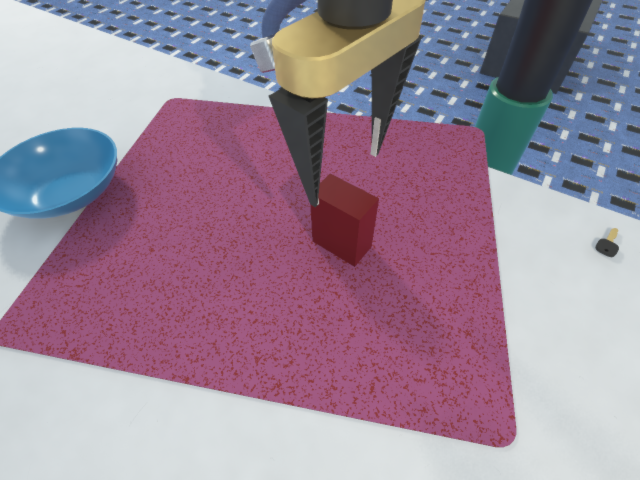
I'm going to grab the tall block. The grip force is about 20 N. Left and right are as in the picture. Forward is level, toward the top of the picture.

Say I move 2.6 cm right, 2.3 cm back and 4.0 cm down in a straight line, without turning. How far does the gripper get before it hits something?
All the way
